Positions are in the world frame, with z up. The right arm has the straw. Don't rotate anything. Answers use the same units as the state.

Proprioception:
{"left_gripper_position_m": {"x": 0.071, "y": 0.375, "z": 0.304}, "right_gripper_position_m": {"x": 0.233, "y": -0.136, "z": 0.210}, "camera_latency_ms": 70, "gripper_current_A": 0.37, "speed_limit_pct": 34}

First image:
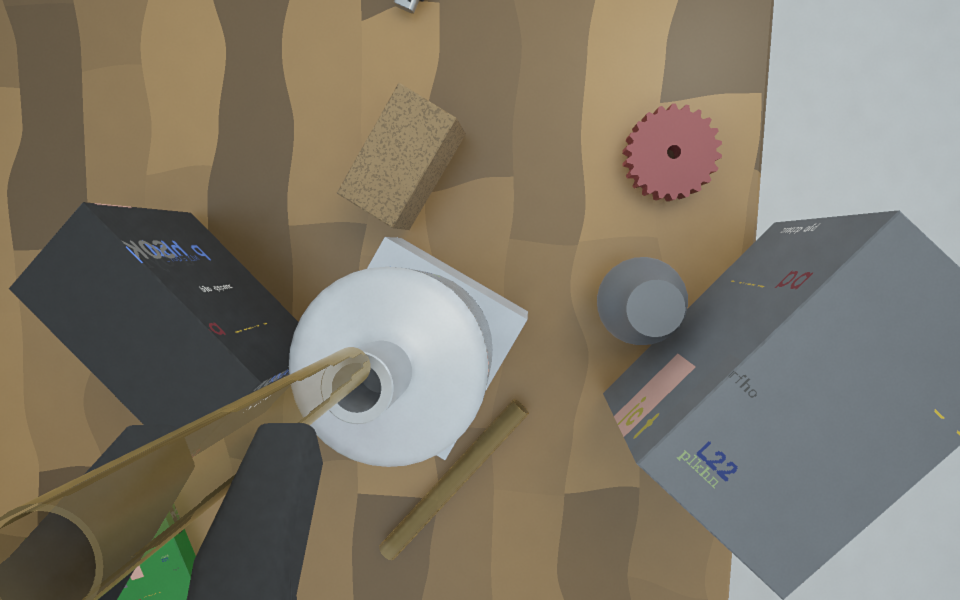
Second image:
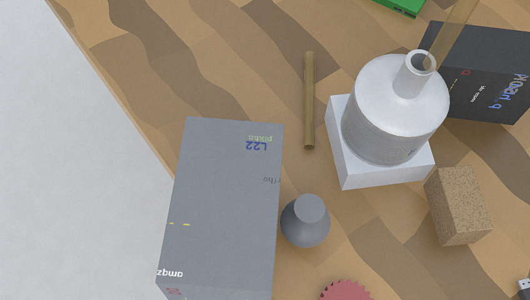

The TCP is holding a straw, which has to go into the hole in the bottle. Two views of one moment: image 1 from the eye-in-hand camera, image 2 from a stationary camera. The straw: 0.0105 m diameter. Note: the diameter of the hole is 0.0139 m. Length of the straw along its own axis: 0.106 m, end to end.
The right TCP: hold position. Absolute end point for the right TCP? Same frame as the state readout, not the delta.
{"x": 0.233, "y": -0.136, "z": 0.210}
